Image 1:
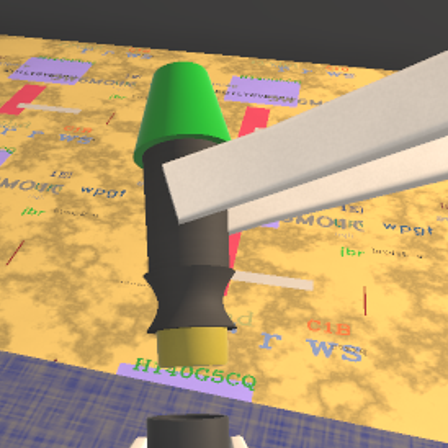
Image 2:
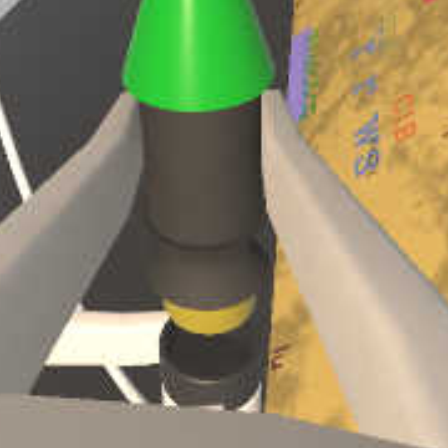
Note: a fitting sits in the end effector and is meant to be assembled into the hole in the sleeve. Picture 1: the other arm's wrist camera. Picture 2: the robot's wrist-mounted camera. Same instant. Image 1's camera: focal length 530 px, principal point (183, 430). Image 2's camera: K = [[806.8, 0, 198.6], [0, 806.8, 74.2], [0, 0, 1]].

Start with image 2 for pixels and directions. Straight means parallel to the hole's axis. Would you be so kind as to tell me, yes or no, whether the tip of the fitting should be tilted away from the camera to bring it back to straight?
Yes
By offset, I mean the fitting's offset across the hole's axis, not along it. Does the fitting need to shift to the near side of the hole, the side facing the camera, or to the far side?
far
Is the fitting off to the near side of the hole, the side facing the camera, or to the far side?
near
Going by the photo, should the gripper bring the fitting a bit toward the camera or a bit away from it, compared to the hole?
A bit away from the camera, 1.9 mm.
